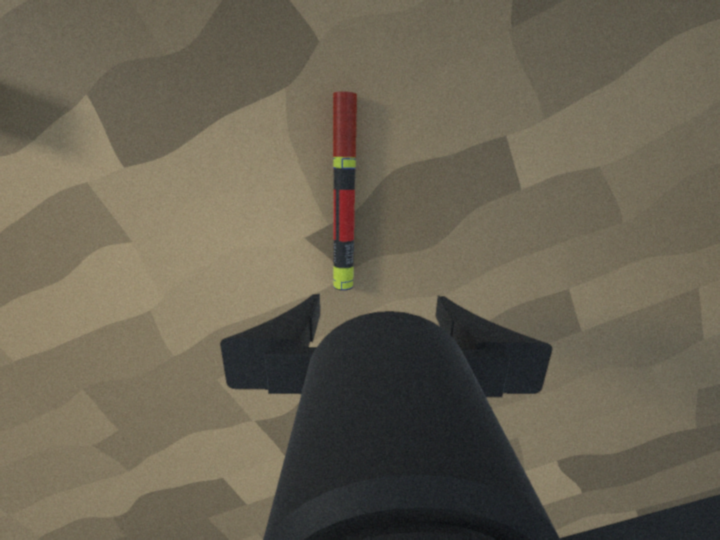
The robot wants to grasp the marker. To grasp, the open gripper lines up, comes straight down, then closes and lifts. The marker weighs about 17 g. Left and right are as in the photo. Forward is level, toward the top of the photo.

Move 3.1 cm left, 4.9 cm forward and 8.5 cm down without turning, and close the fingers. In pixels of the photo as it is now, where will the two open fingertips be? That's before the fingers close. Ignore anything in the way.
[291, 197] and [375, 198]

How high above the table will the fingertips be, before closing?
0.3 cm

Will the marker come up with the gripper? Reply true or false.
true

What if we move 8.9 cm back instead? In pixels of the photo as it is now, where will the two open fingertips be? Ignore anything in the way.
[326, 428] and [424, 430]

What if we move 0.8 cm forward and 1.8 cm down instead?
[324, 278] and [431, 280]

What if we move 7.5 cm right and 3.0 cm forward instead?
[461, 251] and [585, 253]

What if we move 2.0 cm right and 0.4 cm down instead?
[356, 301] and [470, 302]
